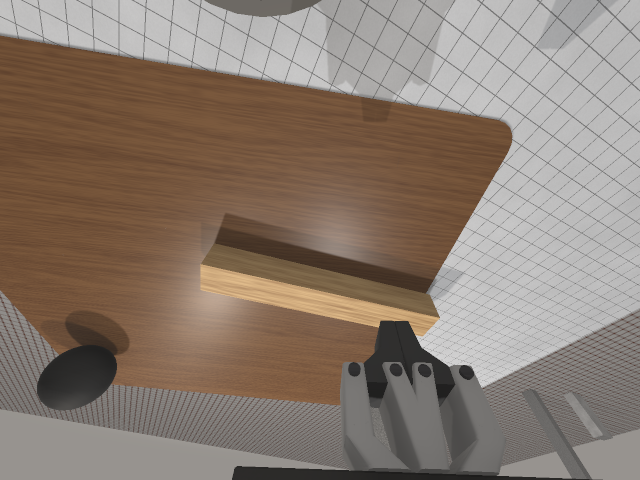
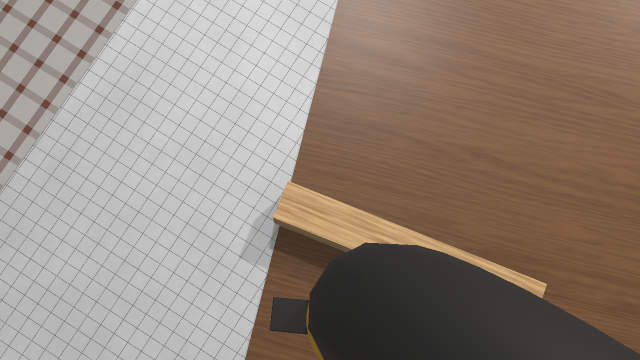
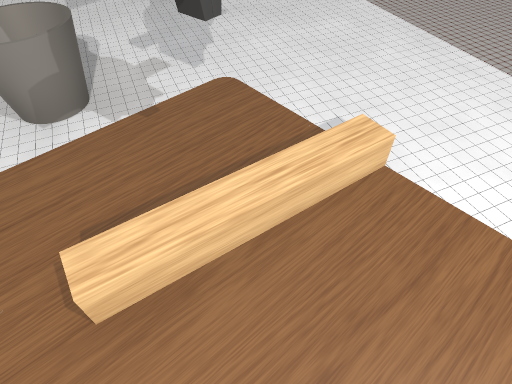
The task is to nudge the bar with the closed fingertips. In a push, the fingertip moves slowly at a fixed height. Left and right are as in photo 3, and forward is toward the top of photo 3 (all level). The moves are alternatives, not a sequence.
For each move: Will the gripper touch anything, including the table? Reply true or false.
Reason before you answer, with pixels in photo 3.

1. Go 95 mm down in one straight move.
Path of the gripper's tip: [199, 13] to [217, 145]
Height above the table: 97 mm to 2 mm
After 88 mm, the body of the gripper hits the cup at [57, 27].
Answer: true

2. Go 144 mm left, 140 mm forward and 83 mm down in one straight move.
Path of the gripper's tip: [199, 13] to [86, 50]
Height above the table: 97 mm to 14 mm
After 130 mm, a finger hits the cup at [70, 14].
Answer: true
